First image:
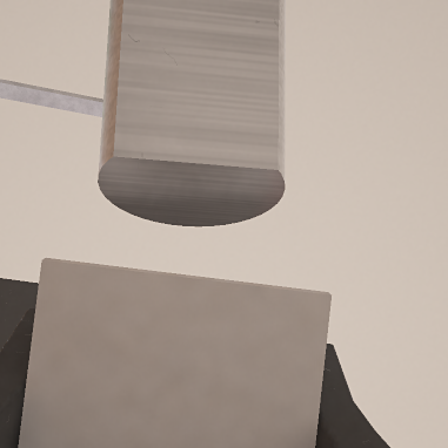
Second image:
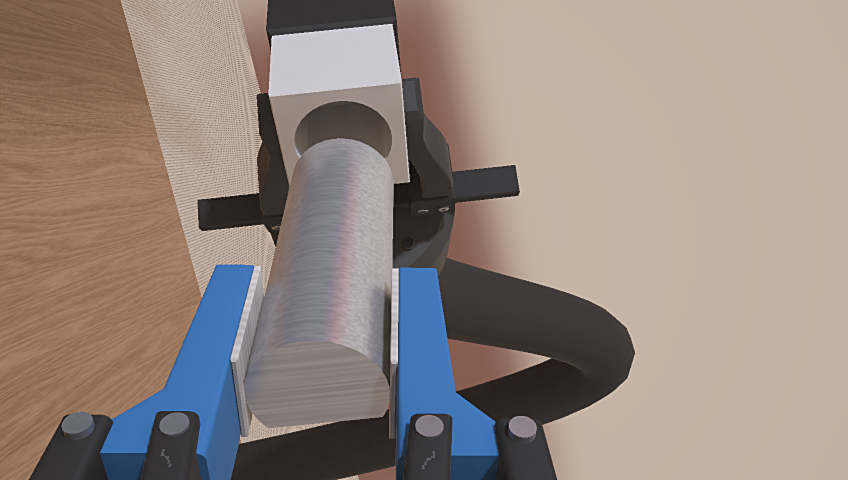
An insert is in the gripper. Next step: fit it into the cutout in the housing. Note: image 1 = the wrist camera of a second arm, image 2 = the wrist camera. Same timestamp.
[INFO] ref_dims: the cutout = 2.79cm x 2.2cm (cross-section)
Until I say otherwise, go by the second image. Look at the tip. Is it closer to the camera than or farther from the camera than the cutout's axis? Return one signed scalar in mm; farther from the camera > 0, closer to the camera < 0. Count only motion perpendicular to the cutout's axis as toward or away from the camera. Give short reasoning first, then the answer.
The second image: tip at (343, 183), cutout at (343, 142)
The first image: tip at (191, 189), cutout at (186, 292)
Let g be the gap along the axis, d the offset away from the second image's camera, and s the offset to the right in the second image
s ≈ -0.8 mm
In the second image it looks 11.3 mm out along the axis: 0.6 g + 0.8 d = 11.3
In the first image it looks 15.4 mm out along the axis: 0.99 g + 0.13 d + 0.01 s = 15.4
Solving: g = 15.2 mm, d = 2.7 mm
Final answer: +2.7
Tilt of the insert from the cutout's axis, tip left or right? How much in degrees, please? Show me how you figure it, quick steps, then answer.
Tip at (343, 183)
50 mm back along its center line: (328, 300)
If it were straight, that would be at (351, 325)
The difference has a component of 20.3 px left
At about 4.49 px/mm, that's 20.3 / 4.49 = 4.5 mm
Its tail end leans asin(4.5 / 50) = 5° that way, so its tip points right
Final answer: 5 degrees right
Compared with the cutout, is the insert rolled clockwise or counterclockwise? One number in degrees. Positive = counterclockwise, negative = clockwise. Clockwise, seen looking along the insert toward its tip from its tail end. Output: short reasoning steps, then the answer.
Across its tip, its midline runs from (293, 189) to (392, 177)
Matched to the cutout, that would run from (293, 186) to (393, 180)
So it's rolled about 3° counterclockwise
Final answer: +3
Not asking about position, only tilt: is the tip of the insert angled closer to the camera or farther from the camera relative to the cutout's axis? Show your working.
Tip at (343, 183)
50 mm back along its center line: (328, 300)
If it were straight, that would be at (351, 325)
The difference has a component of 23.7 px closer to the camera
At about 2.89 px/mm, that's 23.7 / 2.89 = 8.2 mm
Its tail end leans asin(8.2 / 50) = 9° that way, so its tip points farther from the camera
Final answer: Farther
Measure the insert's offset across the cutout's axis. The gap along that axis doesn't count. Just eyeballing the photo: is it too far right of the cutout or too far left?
It's too far left.
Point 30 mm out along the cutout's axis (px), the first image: (208, 100)
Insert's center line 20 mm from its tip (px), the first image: (195, 70)
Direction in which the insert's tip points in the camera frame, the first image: [-0.03, 0.98, -0.20]
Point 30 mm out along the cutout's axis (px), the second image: (347, 212)
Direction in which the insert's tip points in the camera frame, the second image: [-0.02, -0.57, 0.82]
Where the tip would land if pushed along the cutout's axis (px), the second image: (341, 149)
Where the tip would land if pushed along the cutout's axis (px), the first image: (179, 289)
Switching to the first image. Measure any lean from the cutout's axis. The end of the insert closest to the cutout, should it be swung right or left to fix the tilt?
It should be swung left.
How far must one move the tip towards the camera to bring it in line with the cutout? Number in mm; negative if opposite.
-2.6
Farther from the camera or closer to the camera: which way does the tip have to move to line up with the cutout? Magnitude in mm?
2.6 mm farther
